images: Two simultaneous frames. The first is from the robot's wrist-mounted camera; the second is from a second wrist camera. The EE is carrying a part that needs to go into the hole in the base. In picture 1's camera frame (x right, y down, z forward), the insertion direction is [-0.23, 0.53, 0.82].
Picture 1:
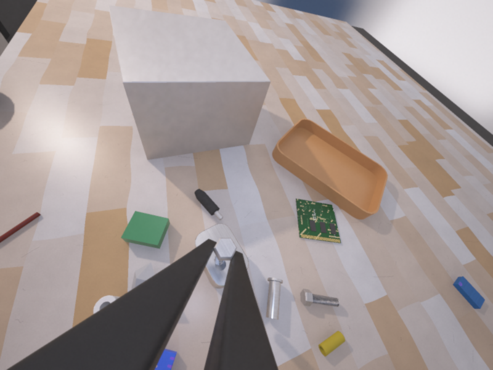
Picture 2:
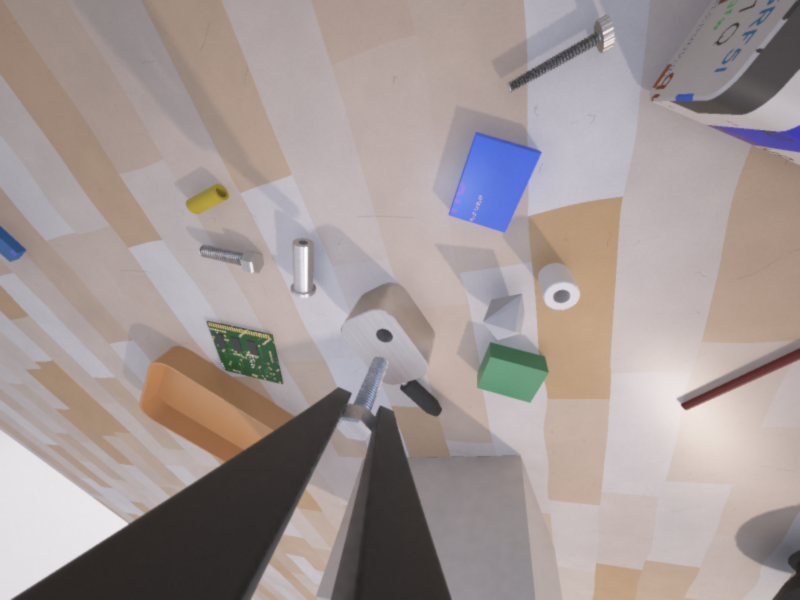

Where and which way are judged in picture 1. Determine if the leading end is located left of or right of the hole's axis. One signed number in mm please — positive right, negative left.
-3.5
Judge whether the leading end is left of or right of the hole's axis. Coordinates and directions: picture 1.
left
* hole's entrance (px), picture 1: (220, 264)
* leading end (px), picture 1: (219, 259)
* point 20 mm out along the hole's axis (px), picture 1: (223, 260)
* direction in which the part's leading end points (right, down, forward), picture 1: [-0.23, 0.53, 0.82]
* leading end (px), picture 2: (380, 362)
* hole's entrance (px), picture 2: (384, 335)
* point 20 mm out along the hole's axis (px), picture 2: (373, 361)
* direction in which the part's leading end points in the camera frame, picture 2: [0.23, -0.53, 0.82]
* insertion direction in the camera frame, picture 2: [0.23, -0.53, 0.82]
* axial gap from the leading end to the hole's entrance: 19.0 mm
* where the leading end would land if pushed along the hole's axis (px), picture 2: (390, 337)
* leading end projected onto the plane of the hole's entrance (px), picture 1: (216, 264)
